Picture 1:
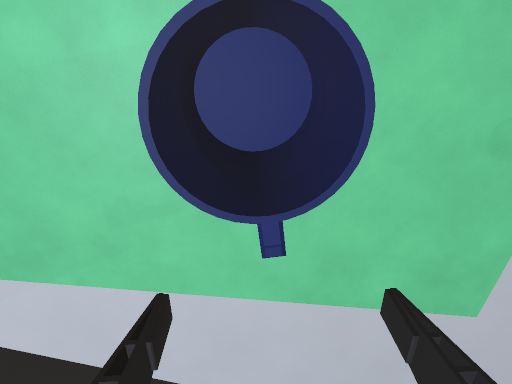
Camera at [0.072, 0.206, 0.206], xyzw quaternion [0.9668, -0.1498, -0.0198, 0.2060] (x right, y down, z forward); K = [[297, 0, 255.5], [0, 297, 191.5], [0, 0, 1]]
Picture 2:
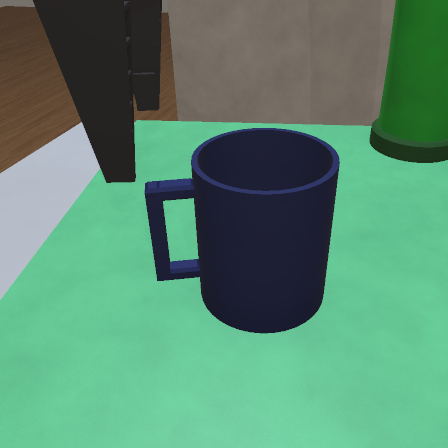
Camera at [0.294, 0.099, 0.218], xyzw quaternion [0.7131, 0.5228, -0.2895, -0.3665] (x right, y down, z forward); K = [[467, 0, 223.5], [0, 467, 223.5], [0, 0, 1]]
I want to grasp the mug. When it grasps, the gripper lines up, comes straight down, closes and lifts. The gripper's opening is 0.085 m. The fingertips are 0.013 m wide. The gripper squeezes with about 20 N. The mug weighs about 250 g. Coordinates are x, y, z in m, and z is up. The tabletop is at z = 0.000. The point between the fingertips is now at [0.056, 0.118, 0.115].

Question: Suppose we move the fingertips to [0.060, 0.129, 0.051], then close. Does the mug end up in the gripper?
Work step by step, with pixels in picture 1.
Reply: Open fingertips: [195, 208] and [341, 206]
Their height above the table: 0.051 m
Way in: clear.
The fingers overlap it by 0.036 m from their tips.
Width at the pads: 0.012 m
Once gripped, the pads press on it head-on.
Weight: about 250 g
Center of mass: [255, 113], 0.054 m horizontally from the middle of where it's gripped
The pads can hold that.
Answer: Yes

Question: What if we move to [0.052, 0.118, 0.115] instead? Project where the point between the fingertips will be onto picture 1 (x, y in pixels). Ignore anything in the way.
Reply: [268, 305]

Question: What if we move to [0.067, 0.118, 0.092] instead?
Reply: [296, 261]

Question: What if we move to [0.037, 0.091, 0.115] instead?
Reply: [253, 357]

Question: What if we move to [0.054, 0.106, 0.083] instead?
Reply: [274, 274]
